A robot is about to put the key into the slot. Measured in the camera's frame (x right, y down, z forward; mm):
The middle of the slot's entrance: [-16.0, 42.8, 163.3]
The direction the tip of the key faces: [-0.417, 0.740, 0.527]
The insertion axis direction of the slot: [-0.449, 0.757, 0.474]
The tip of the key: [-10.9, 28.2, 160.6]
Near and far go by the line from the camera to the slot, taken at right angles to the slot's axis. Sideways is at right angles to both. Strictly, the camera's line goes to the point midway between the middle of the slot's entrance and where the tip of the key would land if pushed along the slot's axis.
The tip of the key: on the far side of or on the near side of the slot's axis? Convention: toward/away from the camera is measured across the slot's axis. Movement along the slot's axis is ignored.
Far side
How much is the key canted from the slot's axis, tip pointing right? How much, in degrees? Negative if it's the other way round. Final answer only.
+1
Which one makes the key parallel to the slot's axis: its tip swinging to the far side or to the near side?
Near side
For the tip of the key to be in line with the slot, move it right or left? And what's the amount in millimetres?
3 mm right
